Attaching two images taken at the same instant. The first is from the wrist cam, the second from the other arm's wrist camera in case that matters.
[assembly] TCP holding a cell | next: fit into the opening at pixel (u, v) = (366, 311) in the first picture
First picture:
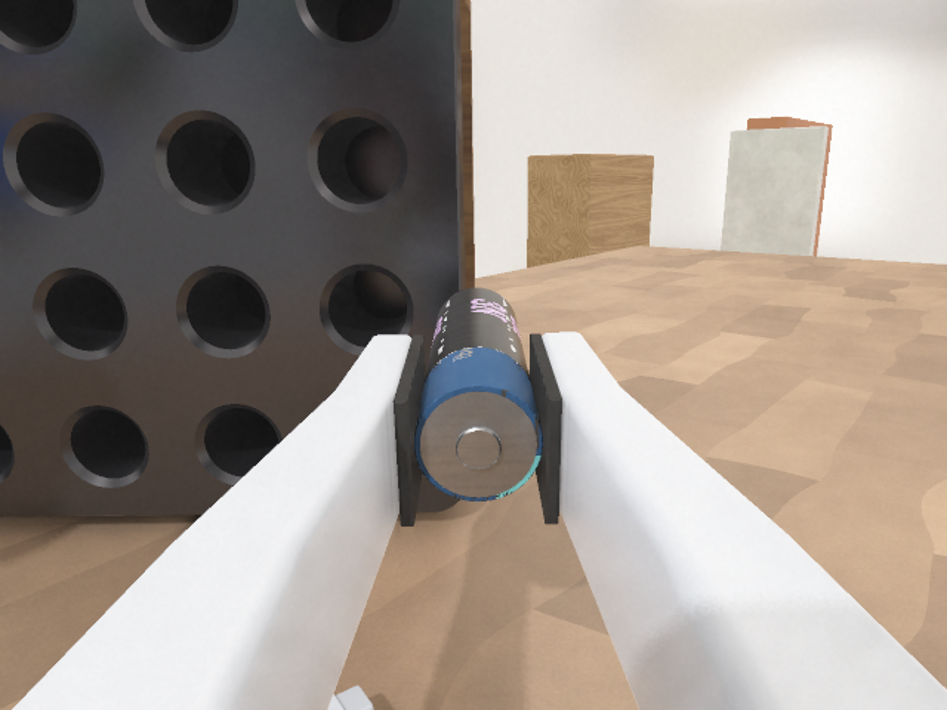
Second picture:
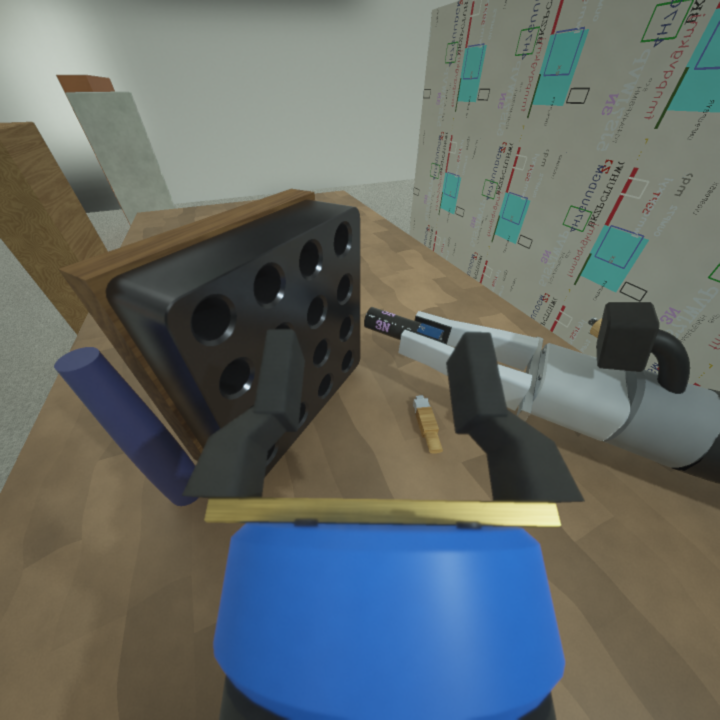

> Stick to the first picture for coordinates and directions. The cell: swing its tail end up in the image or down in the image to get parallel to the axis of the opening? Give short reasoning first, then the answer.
Tip at (476, 326)
50 mm back along its center line: (477, 399)
If it were straight, that would be at (474, 385)
The difference has a component of 13.4 px down in the image
At about 5.01 px/mm, that's 13.4 / 5.01 = 2.7 mm
Its tail end leans asin(2.7 / 50) = 3° that way, so its tip points up in the image
Answer: Up
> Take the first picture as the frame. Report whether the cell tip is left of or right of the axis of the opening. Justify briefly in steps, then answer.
Tip at (476, 326), opening at (366, 311)
Gap along the axis ≈ 6.3 mm
Pushed straight in, it lands at (476, 321)
Its miss has a component of 110.1 px right
Scale that way ≈ 3.7 px/mm
Offset = 110.1 / 3.7 = 29.8 mm
Answer: Right
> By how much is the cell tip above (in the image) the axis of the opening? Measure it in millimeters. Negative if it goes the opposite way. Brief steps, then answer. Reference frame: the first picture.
Tip at (476, 326), opening at (366, 311)
Gap along the axis ≈ 6.3 mm
Pushed straight in, it lands at (476, 321)
Its miss has a component of 10.2 px down in the image
Scale that way ≈ 3.63 px/mm
Offset = 10.2 / 3.63 = 2.8 mm
Answer: -2.8
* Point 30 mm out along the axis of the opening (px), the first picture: (344, 337)
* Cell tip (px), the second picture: (368, 317)
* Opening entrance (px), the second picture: (346, 328)
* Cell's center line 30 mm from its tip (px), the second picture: (397, 327)
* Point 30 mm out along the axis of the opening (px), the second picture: (376, 338)
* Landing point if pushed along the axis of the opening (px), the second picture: (362, 315)
